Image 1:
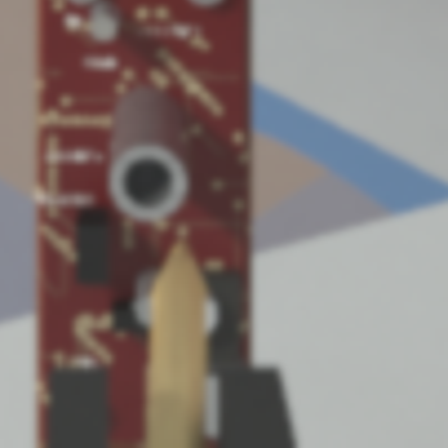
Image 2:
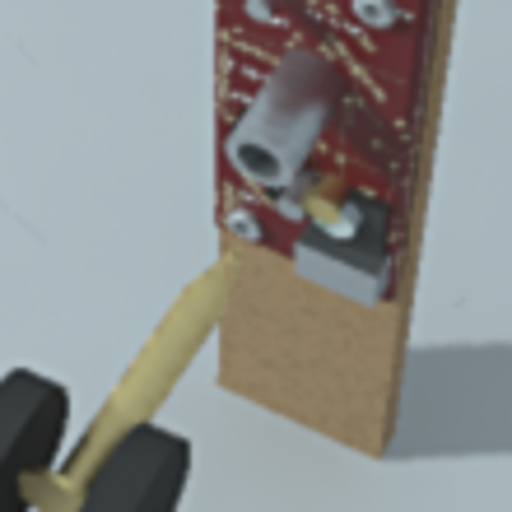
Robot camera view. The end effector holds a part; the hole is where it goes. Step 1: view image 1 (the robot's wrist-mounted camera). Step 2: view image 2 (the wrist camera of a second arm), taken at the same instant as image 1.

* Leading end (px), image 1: (181, 243)
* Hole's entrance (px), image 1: (147, 182)
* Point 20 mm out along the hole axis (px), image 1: (148, 300)
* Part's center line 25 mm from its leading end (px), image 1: (176, 430)
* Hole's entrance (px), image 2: (259, 161)
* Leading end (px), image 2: (240, 247)
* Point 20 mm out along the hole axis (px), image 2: (170, 299)
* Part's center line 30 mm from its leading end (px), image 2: (89, 467)
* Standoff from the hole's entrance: 10.9 mm
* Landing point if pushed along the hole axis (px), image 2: (287, 173)
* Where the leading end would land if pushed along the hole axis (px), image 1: (179, 182)

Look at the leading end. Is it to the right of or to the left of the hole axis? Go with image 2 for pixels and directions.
Right

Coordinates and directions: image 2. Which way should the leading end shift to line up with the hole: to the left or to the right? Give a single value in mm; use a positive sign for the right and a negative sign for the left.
-3.3

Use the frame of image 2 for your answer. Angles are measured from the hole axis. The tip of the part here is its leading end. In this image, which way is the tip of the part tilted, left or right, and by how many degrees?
Right, 2 degrees

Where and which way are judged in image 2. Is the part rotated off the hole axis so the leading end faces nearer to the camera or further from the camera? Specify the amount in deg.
Nearer, 2 degrees

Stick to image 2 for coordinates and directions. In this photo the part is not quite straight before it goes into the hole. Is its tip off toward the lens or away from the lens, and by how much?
Toward the lens, 2°

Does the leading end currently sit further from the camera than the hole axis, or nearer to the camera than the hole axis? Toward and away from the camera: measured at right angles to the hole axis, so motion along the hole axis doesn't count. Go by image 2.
Nearer
